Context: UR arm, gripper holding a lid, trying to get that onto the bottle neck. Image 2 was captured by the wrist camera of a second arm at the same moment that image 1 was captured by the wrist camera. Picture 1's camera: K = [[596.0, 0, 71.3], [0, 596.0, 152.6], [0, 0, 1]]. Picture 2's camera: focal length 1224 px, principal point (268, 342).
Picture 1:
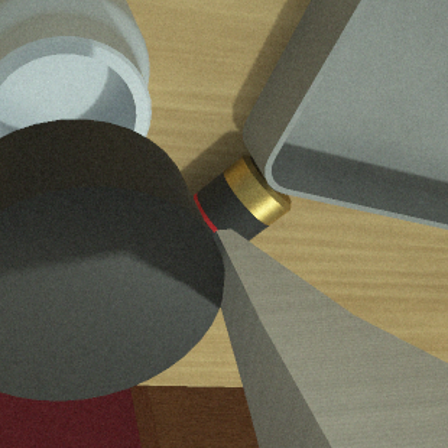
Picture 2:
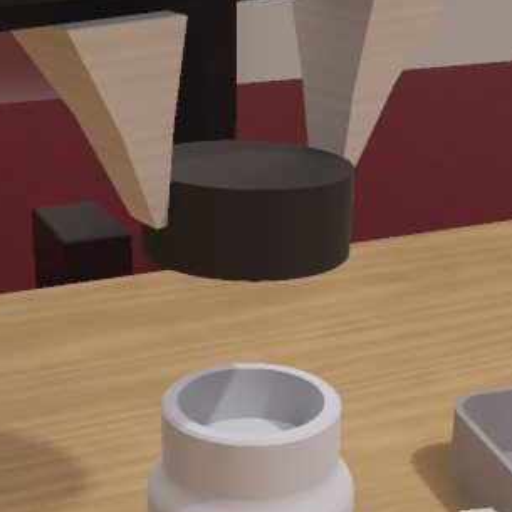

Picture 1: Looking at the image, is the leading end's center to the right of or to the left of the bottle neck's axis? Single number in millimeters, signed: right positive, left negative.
-2.2
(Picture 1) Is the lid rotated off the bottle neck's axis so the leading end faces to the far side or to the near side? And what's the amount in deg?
Far side, 1°
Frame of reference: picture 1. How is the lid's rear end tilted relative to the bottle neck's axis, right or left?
Right
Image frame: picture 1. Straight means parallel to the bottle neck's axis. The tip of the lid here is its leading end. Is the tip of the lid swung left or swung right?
It's swung left.
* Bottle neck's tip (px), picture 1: (63, 121)
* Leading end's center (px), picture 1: (66, 228)
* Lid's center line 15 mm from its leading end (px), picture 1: (77, 285)
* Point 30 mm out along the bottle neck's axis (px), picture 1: (73, 197)
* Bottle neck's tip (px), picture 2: (251, 399)
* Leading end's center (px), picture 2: (244, 248)
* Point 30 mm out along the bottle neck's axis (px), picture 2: (252, 283)
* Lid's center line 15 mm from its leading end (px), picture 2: (246, 184)
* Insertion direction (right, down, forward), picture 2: [-0.01, 0.91, 0.41]
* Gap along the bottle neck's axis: 39.1 mm
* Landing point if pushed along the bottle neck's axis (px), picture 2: (243, 401)
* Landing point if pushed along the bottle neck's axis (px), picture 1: (54, 122)
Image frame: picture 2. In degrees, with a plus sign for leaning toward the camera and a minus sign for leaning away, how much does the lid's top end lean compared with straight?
-3°
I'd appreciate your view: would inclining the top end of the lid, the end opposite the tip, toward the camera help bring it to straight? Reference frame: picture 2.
Yes
